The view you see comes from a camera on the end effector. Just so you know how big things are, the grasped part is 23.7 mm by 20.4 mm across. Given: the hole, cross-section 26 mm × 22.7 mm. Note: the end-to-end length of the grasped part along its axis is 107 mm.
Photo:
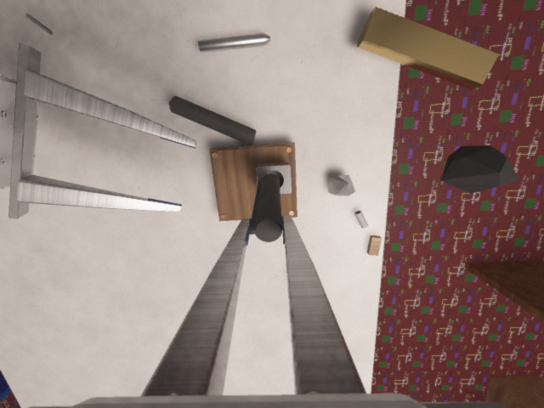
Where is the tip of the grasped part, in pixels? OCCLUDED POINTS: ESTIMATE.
(270, 181)

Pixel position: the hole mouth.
(274, 180)

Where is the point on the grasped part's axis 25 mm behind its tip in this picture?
(270, 189)

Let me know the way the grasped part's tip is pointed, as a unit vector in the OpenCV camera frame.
[0.02, -0.44, 0.90]

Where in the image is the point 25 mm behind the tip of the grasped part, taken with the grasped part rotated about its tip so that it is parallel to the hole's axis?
(269, 186)

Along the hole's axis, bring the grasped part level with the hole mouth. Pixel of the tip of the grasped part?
(270, 181)

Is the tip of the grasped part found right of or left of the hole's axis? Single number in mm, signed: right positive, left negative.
-3.9

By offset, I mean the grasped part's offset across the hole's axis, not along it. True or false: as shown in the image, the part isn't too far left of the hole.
False

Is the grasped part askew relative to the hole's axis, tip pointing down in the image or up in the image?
Up

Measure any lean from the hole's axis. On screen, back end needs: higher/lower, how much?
Higher, 9°
